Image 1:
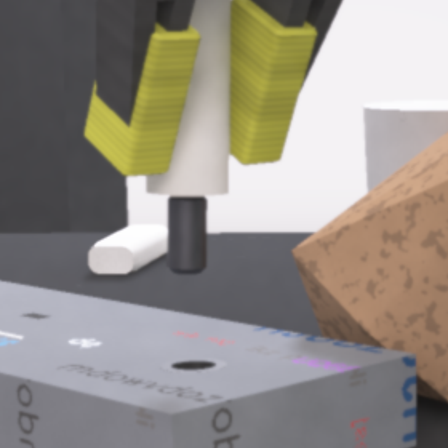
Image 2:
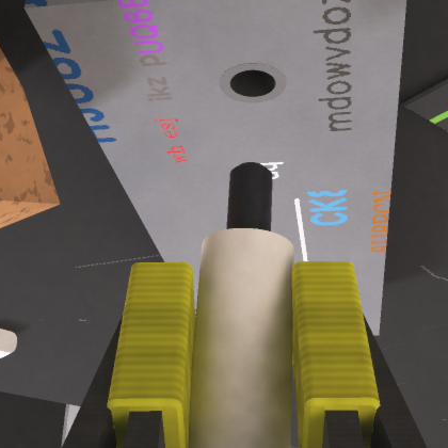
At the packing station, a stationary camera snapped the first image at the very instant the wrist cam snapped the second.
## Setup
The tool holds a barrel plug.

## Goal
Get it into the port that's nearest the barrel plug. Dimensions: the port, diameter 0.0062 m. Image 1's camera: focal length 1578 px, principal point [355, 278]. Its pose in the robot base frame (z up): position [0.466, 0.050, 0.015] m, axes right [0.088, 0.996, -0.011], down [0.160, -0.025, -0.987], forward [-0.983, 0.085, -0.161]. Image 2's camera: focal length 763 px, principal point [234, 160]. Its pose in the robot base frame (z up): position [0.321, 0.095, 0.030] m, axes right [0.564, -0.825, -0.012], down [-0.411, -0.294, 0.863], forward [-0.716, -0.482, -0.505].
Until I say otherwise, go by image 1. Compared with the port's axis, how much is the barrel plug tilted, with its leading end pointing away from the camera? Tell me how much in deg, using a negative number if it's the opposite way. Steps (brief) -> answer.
If it were straight, the barrel plug would be seen about 81° from end-on
It's seen about 82° from end-on
Its tail end leans 82 - 81 = 1° further from the camera, so its leading end points nearer to the camera
So: -1
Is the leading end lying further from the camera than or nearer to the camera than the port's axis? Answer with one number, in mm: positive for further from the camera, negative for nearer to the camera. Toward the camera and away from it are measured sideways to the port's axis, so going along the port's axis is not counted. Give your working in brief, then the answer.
Image 1: leading end at [186, 272], port at [193, 365]
Image 2: leading end at [251, 169], port at [252, 83]
Let g be the gap along the axis, d the offset away from image 1's camera, and s the offset to the right in image 1
s ≈ -0.5 mm
In image 1 it looks 12.7 mm out along the axis: 0.98 g + 0.21 d = 12.7
In image 2 it looks -0.1 mm across the axis (right is positive): -0.56 d - 0.83 s = -0.1
Solving: g = 12.8 mm, d = 0.9 mm
So: 0.9
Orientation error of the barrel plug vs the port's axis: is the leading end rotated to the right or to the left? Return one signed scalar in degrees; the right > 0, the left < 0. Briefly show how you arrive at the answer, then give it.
Leading end at [186, 272]
20 mm back along its center line: [187, 126]
If it were straight, that would be at [182, 126]
The difference has a component of 5.2 px to the right
At about 7.43 px/mm, that's 5.2 / 7.43 = 0.7 mm
Its tail end leans asin(0.7 / 20) = 2° that way, so its leading end points to the left
So: -2
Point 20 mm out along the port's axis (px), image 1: [189, 221]
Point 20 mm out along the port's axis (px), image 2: [252, 215]
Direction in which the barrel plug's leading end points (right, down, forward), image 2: [0.05, -0.86, 0.50]
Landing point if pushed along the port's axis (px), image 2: [251, 88]
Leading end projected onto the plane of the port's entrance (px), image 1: [189, 364]
